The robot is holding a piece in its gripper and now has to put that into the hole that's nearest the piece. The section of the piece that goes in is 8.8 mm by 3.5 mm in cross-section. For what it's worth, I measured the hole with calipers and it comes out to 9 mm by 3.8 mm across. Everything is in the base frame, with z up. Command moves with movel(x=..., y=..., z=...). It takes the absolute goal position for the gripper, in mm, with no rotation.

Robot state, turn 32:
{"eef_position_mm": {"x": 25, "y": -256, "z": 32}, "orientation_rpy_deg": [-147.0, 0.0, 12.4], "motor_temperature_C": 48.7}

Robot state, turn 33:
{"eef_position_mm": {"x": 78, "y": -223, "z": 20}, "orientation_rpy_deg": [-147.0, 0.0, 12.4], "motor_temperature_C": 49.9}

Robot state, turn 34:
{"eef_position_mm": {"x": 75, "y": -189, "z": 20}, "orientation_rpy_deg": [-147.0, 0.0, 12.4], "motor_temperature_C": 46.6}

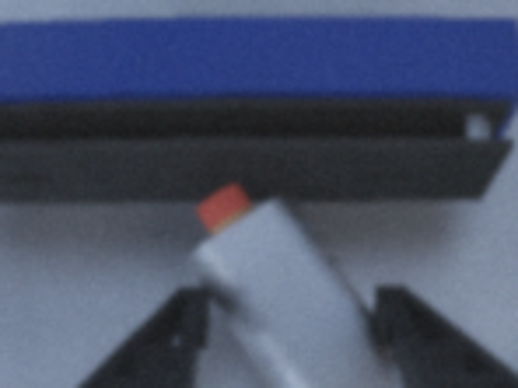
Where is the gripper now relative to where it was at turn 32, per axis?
{"x": 50, "y": 67, "z": -12}
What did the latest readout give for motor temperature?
46.6 C
